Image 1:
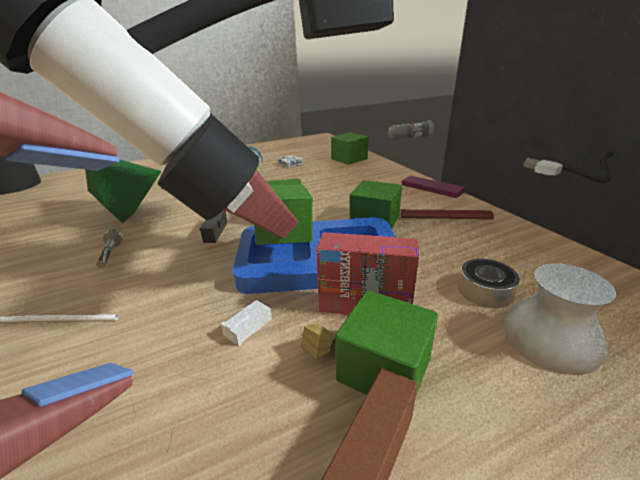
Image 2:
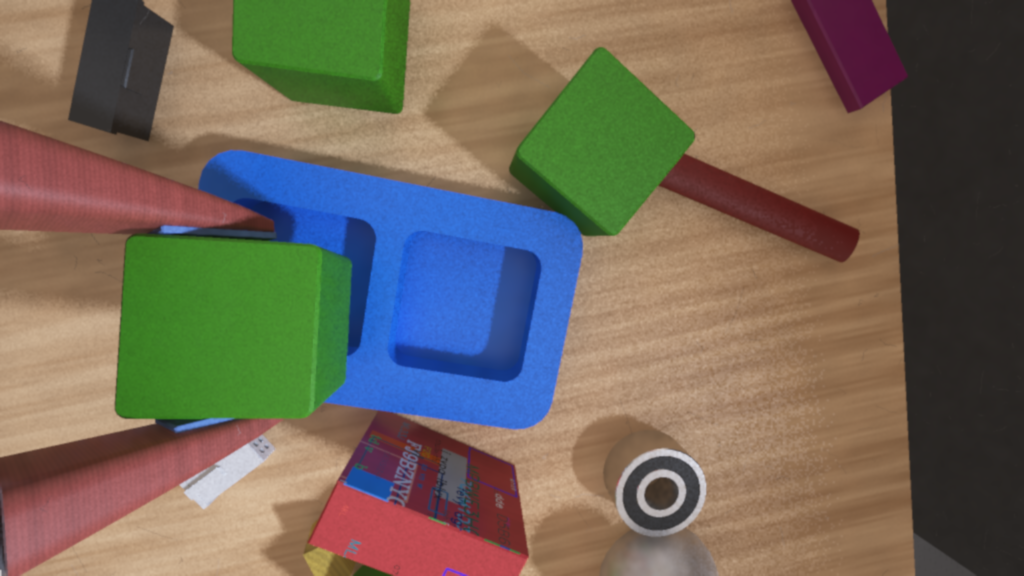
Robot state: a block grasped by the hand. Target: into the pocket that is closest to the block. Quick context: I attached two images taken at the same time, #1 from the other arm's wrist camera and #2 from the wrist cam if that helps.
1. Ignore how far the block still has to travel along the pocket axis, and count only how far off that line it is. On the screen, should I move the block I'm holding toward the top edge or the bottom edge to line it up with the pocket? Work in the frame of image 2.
top

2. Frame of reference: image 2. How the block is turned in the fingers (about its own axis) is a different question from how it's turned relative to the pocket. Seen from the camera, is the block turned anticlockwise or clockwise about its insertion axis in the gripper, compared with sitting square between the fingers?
Clockwise

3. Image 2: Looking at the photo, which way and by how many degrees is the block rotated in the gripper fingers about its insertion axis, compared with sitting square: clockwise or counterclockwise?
clockwise, 7°

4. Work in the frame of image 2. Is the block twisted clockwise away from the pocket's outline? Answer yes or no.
No

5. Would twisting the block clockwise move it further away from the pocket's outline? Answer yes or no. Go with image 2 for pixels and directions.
No

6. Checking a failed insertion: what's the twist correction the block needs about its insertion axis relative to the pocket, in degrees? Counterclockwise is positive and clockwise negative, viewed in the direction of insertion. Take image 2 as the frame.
-7°

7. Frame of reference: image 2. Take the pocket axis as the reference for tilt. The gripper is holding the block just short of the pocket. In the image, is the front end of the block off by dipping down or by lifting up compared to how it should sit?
down

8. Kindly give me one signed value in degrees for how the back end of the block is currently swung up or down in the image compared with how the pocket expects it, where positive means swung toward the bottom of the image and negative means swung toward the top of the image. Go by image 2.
-6°

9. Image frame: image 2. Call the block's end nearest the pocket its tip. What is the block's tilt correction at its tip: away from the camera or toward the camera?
The tip needs 7° toward the camera.

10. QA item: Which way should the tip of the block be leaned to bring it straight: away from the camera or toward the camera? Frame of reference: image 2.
The tip should be leaned 7° toward the camera.
